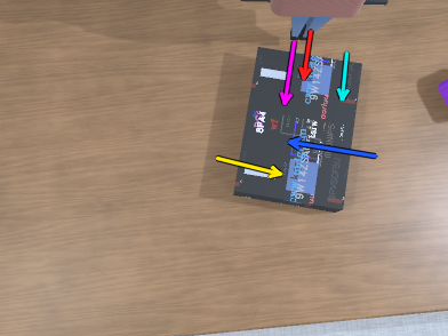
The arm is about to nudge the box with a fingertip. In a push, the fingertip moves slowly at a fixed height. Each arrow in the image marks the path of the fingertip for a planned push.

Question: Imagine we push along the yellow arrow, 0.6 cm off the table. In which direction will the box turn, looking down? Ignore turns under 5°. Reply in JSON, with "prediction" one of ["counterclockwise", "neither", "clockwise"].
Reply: {"prediction": "counterclockwise"}
